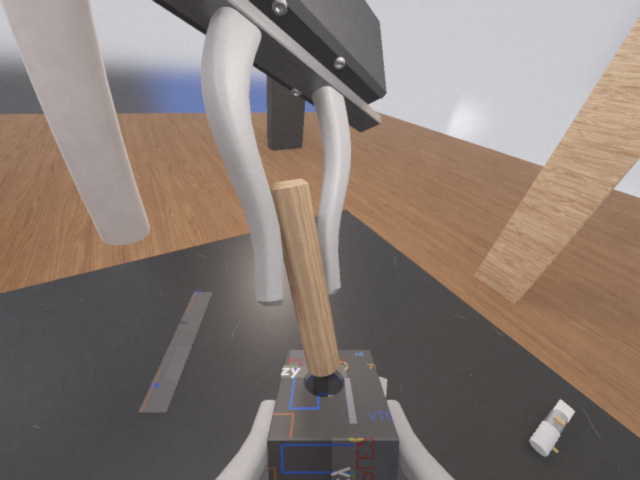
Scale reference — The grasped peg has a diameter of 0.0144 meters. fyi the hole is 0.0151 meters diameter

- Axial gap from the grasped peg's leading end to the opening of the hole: 2 mm
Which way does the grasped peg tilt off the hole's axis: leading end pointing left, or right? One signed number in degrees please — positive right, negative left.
+9
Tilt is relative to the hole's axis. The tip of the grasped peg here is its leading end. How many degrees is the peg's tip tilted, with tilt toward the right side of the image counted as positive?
9°
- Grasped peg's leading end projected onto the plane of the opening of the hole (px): (324, 371)
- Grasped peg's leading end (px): (324, 367)
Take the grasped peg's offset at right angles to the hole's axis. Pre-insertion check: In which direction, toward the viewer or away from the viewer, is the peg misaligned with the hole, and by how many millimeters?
Away from the viewer, 6 mm
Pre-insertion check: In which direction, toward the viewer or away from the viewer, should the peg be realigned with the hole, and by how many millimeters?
Toward the viewer, 6 mm
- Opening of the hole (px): (324, 381)
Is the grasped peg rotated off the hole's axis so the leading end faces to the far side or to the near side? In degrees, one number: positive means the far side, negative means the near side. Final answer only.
+6
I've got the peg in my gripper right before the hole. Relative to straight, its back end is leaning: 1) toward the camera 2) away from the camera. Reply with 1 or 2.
1
